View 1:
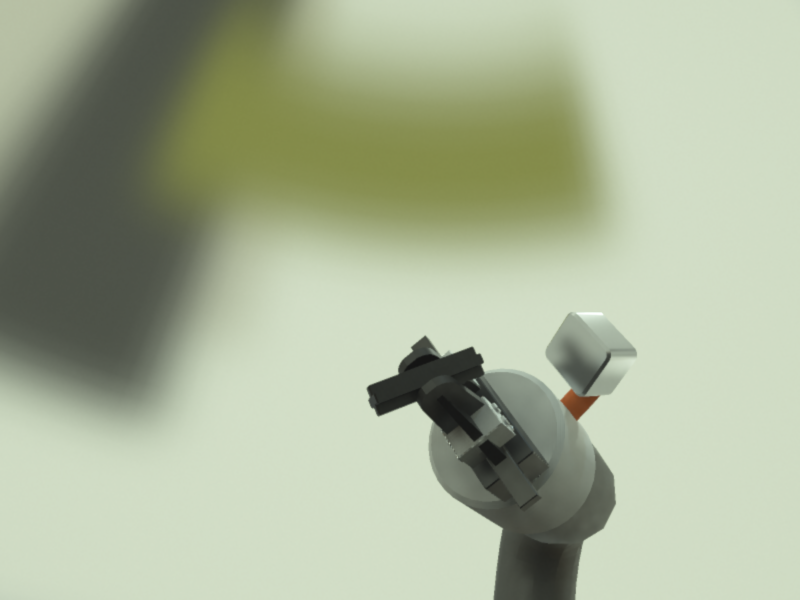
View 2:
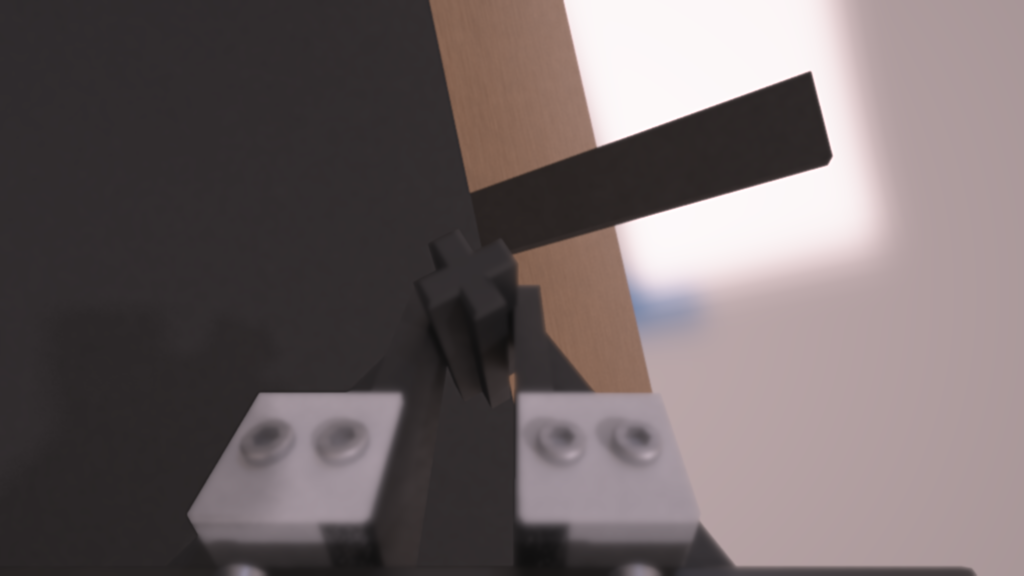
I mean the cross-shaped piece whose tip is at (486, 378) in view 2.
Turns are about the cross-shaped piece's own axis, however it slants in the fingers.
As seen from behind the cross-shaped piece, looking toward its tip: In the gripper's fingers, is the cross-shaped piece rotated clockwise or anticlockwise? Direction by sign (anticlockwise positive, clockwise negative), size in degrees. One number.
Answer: +31
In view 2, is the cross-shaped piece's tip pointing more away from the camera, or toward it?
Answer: away
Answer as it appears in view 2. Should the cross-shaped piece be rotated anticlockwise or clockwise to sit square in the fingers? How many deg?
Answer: clockwise, 31°
